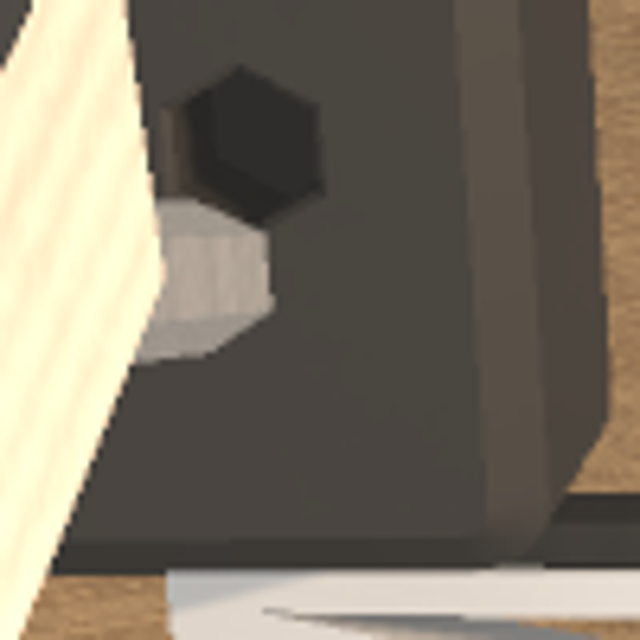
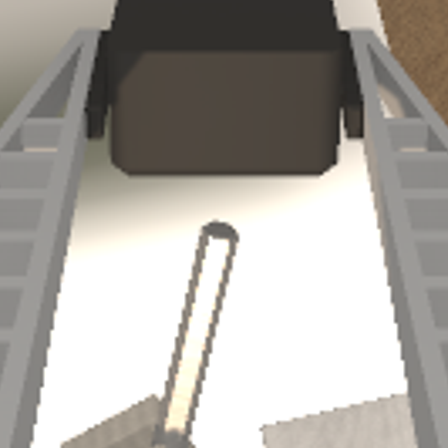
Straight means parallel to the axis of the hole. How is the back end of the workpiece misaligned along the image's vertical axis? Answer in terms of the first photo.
Tilted up
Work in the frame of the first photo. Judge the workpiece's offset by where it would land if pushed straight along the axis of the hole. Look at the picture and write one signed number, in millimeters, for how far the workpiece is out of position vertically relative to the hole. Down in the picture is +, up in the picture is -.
+2.0 mm
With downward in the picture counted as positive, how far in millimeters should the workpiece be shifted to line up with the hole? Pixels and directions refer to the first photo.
-2.0 mm
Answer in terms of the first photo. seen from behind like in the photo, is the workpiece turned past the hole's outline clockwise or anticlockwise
anticlockwise
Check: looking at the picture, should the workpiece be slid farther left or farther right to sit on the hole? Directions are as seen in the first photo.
Farther left
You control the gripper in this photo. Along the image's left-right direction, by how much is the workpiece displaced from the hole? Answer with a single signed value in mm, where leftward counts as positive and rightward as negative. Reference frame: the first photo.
-1.1 mm
